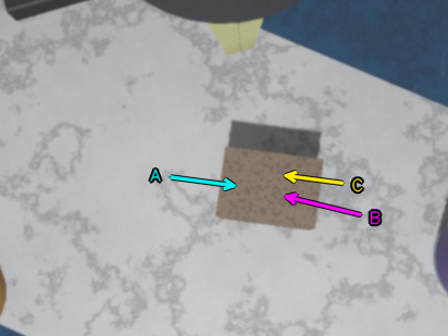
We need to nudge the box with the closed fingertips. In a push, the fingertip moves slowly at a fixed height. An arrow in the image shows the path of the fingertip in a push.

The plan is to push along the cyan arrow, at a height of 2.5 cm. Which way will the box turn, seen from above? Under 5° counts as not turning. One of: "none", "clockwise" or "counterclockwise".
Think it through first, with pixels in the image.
The push goes from (171, 177) to (233, 185).
In the image, it goes mostly right.
The center of mass is at (269, 190).
The push's line passes through the center of mass.
Pushing right, through the center of mass, slides it with almost no turn.
Answer: none
